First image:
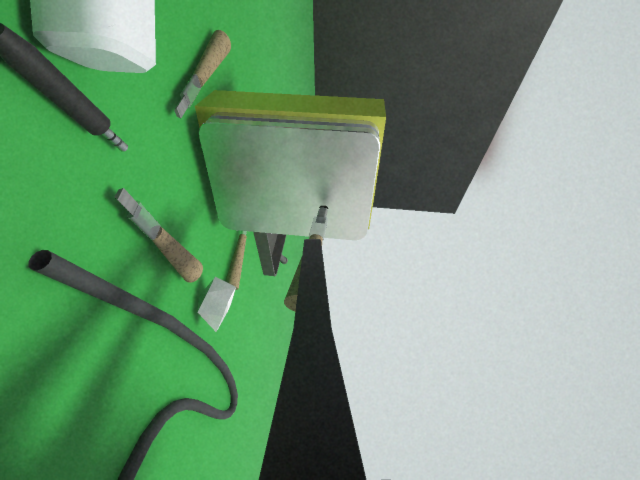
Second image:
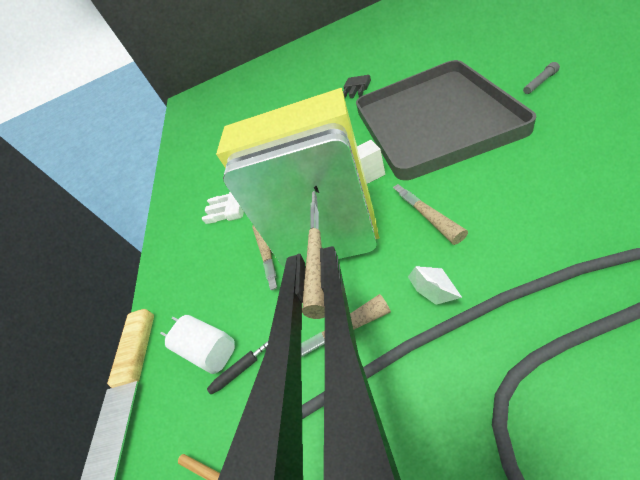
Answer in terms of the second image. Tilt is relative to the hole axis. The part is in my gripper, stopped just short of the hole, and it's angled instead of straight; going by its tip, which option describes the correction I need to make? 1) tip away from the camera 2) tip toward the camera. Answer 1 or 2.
1

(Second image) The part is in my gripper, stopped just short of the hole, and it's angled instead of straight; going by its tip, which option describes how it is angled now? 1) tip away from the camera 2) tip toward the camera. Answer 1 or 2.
2

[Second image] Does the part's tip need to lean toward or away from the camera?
It needs to lean away from the camera.

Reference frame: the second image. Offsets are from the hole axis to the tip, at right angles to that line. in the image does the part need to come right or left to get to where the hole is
right

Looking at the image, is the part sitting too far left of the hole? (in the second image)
Yes
